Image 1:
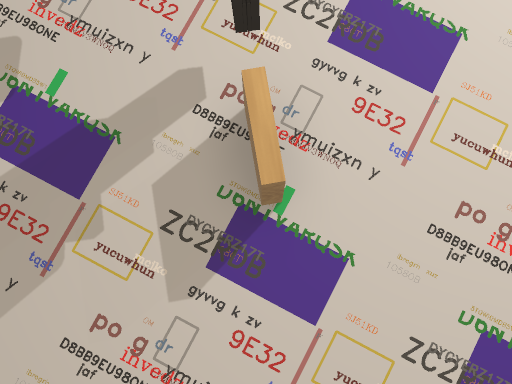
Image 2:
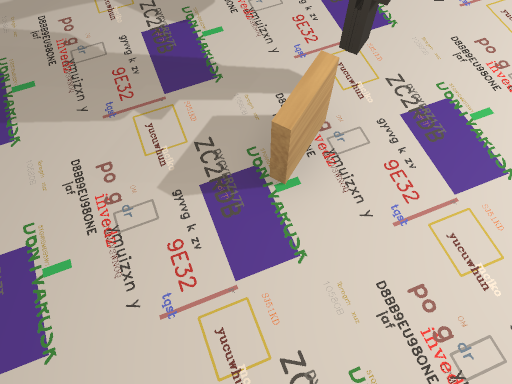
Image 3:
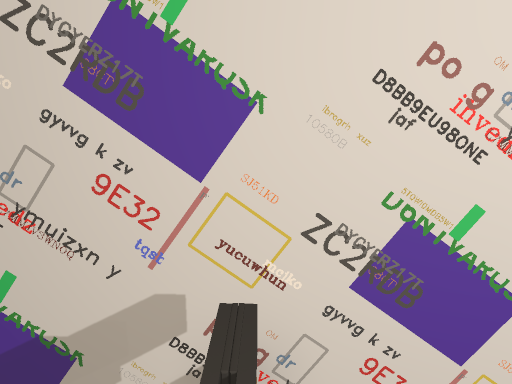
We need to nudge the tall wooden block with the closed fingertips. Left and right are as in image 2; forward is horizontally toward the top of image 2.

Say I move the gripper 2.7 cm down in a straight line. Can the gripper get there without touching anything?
Yes.
